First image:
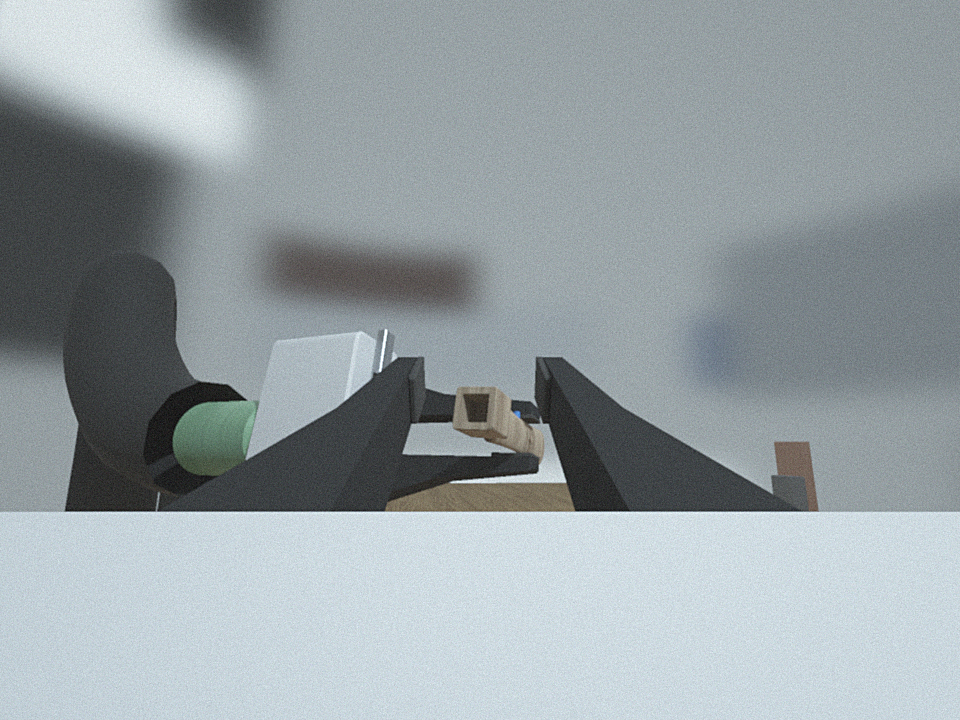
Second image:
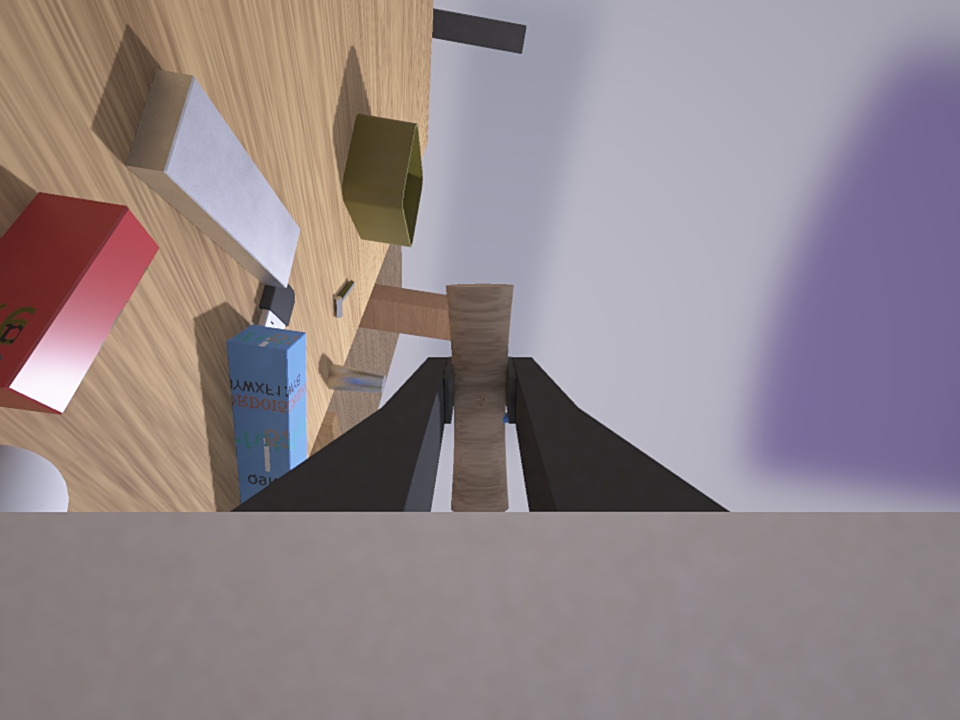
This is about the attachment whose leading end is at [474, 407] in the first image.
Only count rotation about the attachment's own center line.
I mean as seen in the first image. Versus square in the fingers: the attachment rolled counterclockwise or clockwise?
Clockwise
